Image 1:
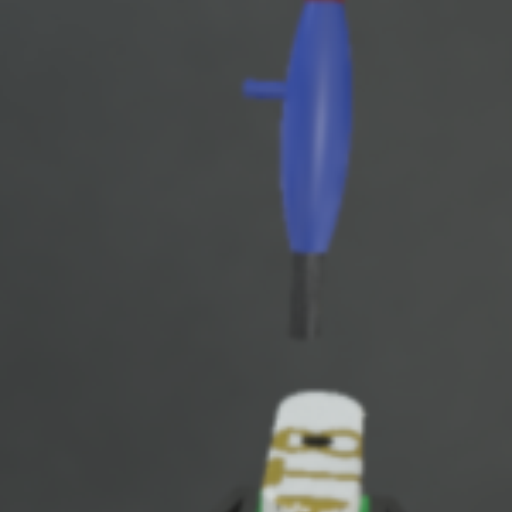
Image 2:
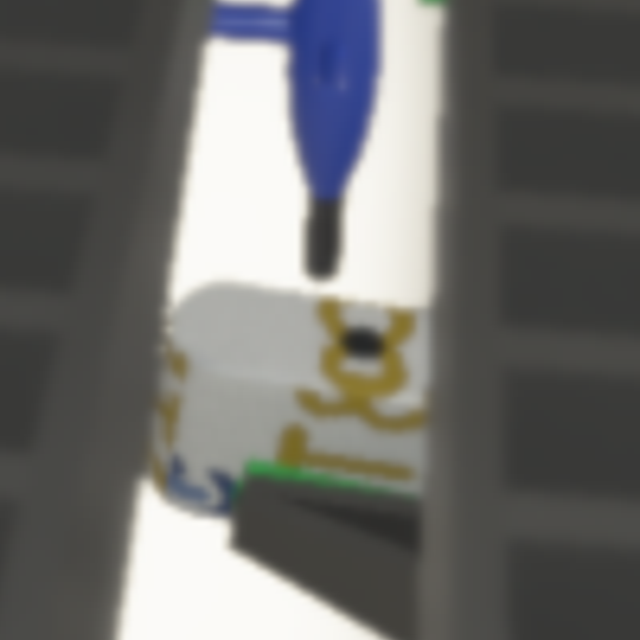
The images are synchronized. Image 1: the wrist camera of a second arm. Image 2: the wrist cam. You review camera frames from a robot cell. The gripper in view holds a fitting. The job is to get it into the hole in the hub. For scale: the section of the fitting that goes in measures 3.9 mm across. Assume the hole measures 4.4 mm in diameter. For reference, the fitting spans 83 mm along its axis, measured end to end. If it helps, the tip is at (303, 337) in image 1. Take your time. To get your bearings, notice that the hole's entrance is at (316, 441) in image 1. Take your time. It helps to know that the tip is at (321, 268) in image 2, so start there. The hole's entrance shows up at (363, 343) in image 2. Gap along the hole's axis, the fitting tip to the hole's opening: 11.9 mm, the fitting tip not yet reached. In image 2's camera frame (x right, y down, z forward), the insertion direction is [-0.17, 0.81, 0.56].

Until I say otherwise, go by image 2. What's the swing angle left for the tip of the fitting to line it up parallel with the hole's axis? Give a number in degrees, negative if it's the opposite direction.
7
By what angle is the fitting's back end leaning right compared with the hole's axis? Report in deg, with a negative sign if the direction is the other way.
-7
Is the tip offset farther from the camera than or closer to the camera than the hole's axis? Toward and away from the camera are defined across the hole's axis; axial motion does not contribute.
Closer
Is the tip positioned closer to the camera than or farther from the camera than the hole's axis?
Closer
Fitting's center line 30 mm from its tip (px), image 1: (319, 85)
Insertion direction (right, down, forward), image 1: [-0.04, 0.88, 0.47]
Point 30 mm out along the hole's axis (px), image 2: (424, 111)
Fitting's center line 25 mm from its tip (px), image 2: (333, 57)
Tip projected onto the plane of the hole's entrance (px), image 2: (300, 356)
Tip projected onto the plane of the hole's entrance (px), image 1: (298, 422)
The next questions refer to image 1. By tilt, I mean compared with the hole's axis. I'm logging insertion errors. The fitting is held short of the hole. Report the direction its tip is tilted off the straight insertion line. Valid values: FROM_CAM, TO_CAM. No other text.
TO_CAM
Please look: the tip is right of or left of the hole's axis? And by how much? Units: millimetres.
Left, 2.5 mm
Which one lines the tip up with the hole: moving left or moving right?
Right
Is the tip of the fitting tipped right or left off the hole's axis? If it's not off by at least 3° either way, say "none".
none
